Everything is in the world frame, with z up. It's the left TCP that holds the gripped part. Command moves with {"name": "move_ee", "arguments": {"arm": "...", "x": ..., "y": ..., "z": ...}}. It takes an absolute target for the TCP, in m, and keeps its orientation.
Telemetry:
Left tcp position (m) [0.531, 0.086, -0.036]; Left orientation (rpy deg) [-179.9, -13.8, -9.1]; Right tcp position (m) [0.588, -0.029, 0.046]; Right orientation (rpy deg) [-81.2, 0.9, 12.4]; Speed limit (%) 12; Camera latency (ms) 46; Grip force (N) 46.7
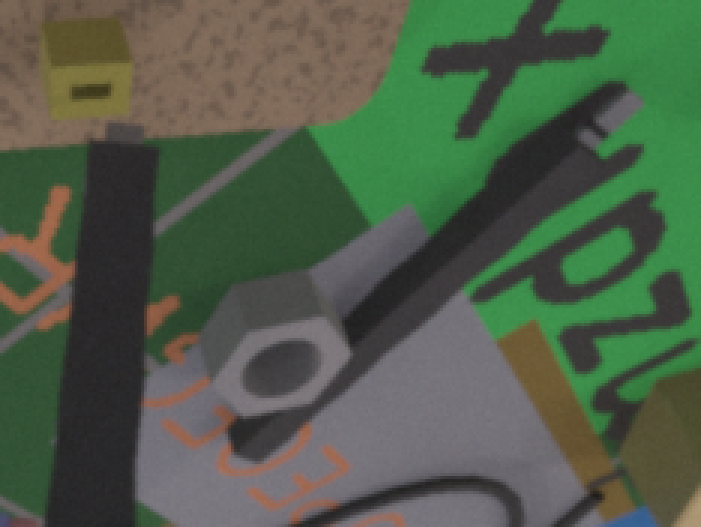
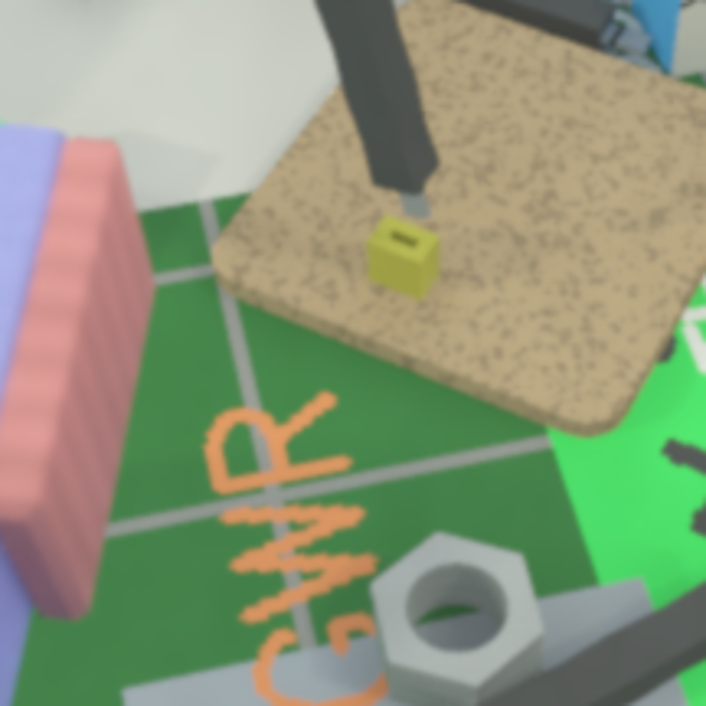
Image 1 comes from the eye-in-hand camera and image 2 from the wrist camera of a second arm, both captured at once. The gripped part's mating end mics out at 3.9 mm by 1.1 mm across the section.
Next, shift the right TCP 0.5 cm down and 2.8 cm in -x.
{"name": "move_ee", "arguments": {"arm": "right", "x": 0.560, "y": -0.029, "z": 0.041}}

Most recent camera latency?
46 ms

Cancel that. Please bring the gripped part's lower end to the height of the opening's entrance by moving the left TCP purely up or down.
{"name": "move_ee", "arguments": {"arm": "left", "x": 0.531, "y": 0.086, "z": -0.042}}
